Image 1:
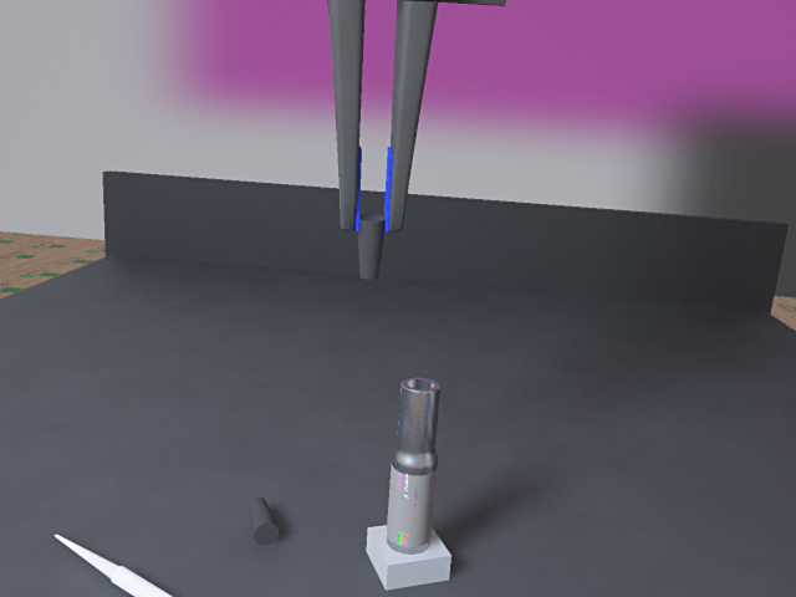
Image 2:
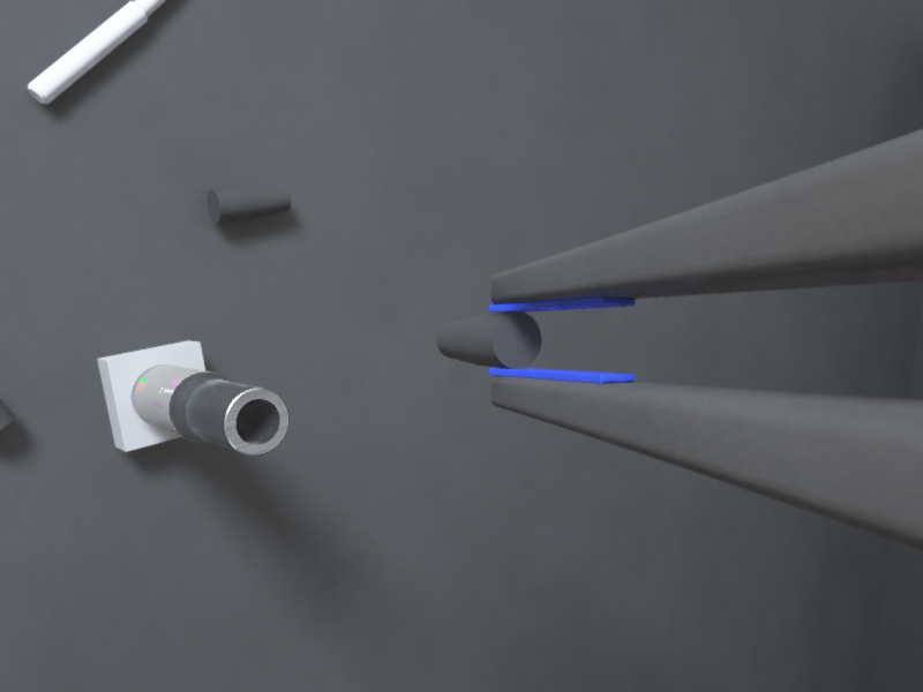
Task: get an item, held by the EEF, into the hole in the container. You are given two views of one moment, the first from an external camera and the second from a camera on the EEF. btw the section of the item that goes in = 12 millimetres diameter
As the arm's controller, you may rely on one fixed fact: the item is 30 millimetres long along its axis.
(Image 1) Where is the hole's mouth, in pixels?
(420, 384)
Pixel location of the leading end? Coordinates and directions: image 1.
(369, 276)
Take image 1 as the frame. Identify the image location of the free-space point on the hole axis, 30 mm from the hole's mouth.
(425, 323)
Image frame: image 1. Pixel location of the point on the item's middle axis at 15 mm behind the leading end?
(370, 247)
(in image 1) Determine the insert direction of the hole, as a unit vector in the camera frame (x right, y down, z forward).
[-0.07, 0.97, 0.25]
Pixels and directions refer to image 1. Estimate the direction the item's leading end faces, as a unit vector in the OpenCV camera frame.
[-0.06, 0.91, 0.40]
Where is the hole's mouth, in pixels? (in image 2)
(258, 422)
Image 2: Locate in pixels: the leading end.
(452, 340)
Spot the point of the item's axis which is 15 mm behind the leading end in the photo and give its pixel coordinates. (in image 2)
(483, 340)
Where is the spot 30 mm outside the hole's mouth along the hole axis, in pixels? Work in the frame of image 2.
(308, 436)
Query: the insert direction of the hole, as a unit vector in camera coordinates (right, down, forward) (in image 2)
[-0.61, -0.03, 0.79]
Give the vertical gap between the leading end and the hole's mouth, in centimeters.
4.37 cm
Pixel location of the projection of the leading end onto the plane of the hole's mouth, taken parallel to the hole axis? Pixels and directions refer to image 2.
(363, 335)
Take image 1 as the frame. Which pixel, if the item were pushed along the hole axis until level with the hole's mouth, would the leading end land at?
(364, 360)
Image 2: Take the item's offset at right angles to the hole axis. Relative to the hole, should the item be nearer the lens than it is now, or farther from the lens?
Nearer
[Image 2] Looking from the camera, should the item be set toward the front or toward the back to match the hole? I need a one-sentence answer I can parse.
It should be set toward the front.
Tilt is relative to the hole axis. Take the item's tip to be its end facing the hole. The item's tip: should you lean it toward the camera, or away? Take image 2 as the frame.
toward
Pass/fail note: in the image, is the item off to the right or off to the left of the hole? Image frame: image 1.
Off to the left
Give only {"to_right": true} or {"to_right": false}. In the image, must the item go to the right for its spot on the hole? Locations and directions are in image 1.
{"to_right": true}
